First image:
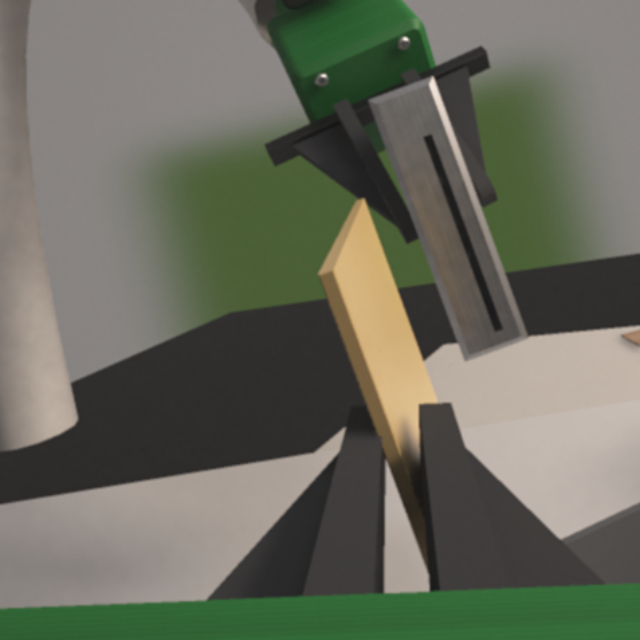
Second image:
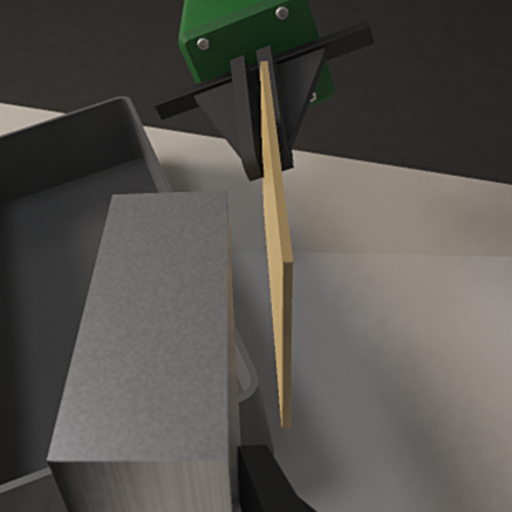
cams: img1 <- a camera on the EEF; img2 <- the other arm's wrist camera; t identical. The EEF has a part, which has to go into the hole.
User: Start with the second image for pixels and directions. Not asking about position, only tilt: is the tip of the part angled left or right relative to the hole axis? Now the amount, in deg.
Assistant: 0°
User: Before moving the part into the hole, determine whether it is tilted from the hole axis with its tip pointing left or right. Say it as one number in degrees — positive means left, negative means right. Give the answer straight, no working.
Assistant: 0
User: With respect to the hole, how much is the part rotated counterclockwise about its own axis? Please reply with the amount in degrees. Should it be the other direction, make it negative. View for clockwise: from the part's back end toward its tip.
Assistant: 0
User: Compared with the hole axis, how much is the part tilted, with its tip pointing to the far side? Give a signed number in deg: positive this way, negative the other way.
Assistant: 0
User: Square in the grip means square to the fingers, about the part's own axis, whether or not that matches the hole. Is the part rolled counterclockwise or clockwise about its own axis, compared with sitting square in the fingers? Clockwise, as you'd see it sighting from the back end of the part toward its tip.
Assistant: counterclockwise
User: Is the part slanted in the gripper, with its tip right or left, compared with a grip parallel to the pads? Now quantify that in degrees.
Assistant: 0°
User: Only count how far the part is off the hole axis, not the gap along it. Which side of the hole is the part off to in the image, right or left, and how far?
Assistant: Right, 23 mm
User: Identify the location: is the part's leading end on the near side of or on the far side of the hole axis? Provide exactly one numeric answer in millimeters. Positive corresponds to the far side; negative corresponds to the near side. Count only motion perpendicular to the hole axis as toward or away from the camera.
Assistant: 9
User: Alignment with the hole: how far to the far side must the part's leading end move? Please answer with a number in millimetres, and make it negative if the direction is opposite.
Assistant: -9
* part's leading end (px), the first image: (396, 300)
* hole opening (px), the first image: (463, 233)
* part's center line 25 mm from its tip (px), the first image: (397, 326)
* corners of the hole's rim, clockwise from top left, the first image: (423, 137), (431, 133), (503, 329), (494, 332)
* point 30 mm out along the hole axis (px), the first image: (476, 252)
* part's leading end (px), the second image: (286, 356)
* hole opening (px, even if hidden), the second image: (179, 353)
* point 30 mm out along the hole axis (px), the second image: (186, 257)
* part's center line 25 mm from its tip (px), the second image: (279, 278)
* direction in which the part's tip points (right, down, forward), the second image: [-0.06, 0.61, -0.79]
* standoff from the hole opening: 7 mm
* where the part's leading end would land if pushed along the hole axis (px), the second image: (289, 380)
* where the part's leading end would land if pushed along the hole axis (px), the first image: (396, 294)
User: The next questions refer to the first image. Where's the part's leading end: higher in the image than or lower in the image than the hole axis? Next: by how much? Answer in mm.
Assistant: lower, 17 mm
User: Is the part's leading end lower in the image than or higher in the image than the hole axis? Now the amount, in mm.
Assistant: lower, 17 mm
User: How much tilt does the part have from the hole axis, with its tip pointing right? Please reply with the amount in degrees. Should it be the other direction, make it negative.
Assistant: 0
